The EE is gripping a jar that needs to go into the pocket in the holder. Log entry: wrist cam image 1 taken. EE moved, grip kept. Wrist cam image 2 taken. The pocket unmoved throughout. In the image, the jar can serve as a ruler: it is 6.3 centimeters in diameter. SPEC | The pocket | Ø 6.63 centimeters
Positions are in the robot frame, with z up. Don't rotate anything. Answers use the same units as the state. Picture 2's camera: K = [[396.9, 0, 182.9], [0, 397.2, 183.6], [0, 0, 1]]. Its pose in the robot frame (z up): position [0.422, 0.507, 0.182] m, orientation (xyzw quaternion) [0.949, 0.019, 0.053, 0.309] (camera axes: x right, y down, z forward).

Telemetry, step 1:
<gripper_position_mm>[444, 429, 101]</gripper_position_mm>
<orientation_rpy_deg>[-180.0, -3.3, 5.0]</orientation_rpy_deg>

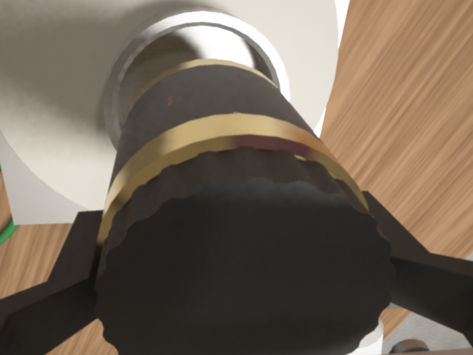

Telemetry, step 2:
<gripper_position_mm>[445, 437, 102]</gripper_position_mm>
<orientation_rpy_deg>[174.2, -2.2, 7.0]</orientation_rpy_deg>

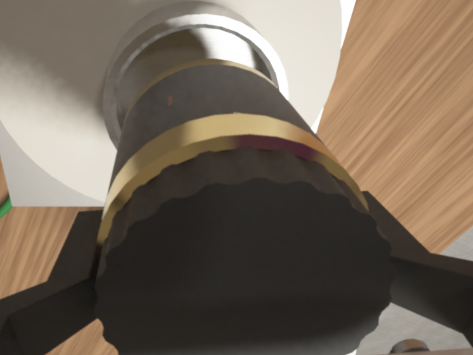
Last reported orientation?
[174.2, -2.2, 7.0]
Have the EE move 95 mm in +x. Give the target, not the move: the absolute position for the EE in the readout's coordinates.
[540, 437, 102]
